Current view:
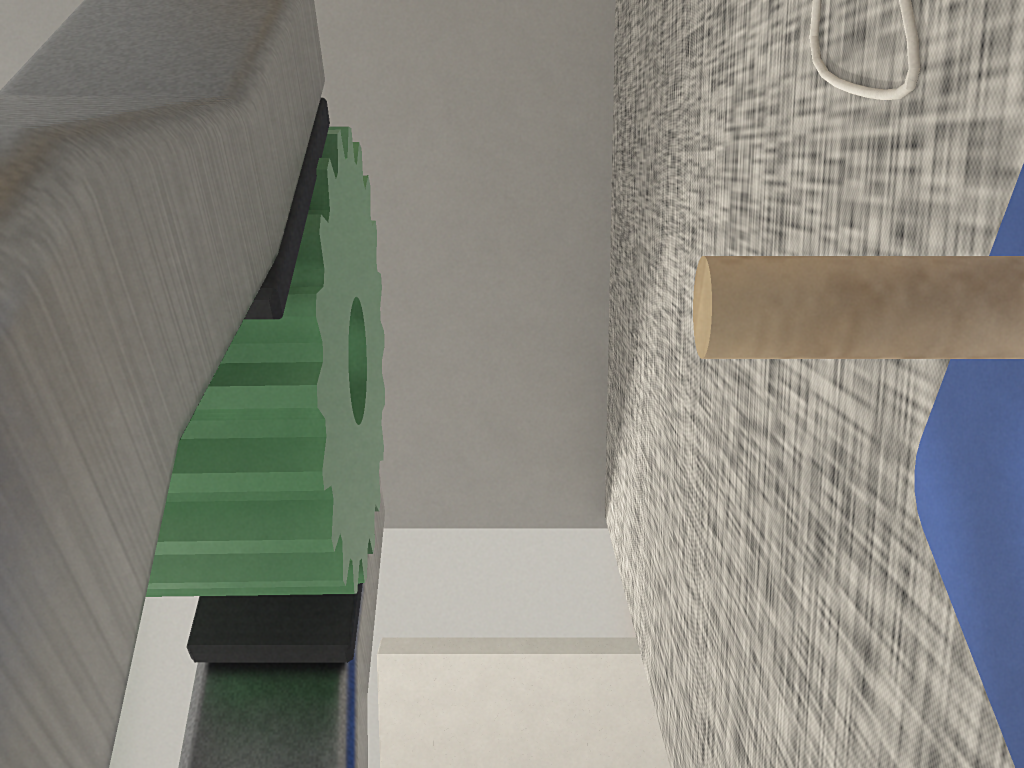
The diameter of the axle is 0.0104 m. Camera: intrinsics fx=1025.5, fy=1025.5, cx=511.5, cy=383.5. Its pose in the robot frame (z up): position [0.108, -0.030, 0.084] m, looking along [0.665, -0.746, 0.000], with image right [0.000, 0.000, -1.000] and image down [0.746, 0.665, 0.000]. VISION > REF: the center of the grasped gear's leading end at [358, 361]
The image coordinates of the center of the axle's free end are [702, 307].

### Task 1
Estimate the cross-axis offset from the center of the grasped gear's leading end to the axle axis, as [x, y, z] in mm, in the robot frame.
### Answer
[7.9, -17.6, 0.0]
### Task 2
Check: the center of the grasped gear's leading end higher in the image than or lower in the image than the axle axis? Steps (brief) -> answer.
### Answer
Leading end at [358, 361], axle at [702, 307]
Gap along the axis ≈ 32.2 mm
Pushed straight on, it lands at [742, 361]
Its miss has a component of 53.0 px down in the image
Scale that way ≈ 10.8 px/mm
Offset = 53.0 / 10.8 = 4.9 mm
So: lower
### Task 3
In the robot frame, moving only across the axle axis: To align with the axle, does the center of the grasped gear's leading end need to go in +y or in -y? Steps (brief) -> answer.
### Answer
Move down in the image ≈ -4.9 mm, along [0.78, 0.63, 0.00]
Move away from the camera ≈ 18.7 mm, along [0.63, -0.78, 0.00]
y: -4.9 × 0.63 + 18.7 × -0.78 = -17.7 mm
So: -y
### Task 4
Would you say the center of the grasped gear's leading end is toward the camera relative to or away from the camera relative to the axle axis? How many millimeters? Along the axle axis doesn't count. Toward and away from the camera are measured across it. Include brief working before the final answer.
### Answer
Leading end at [358, 361], axle at [702, 307]
Gap along the axis ≈ 32.2 mm
Pushed straight on, it lands at [742, 361]
Its miss has a component of 40.9 px toward the camera
Scale that way ≈ 2.19 px/mm
Offset = 40.9 / 2.19 = 18.7 mm
So: 18.7 mm toward
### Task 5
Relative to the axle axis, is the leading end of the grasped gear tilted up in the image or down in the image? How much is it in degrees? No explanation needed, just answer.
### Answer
1 degree up
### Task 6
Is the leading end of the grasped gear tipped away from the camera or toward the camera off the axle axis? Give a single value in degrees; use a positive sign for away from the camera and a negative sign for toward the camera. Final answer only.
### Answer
0
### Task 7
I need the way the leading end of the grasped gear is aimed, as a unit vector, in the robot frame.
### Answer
[-0.01, -0.01, -1.00]
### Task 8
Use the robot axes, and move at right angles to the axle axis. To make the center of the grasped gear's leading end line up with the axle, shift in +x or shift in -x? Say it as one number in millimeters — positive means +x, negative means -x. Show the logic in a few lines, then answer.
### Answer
Move down in the image ≈ -4.9 mm, along [0.78, 0.63, 0.00]
Move away from the camera ≈ 18.7 mm, along [0.63, -0.78, 0.00]
x: -4.9 × 0.78 + 18.7 × 0.63 = 8.0 mm
So: 8.0
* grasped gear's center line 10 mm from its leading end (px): [238, 362]
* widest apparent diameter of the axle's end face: 103 px
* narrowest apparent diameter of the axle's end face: 19 px
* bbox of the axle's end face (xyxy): [693, 255, 712, 358]
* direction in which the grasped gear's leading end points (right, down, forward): [1.00, -0.01, 0.01]
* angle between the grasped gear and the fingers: 89 degrees
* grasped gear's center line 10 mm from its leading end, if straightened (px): [238, 361]
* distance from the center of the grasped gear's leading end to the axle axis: 19.3 mm
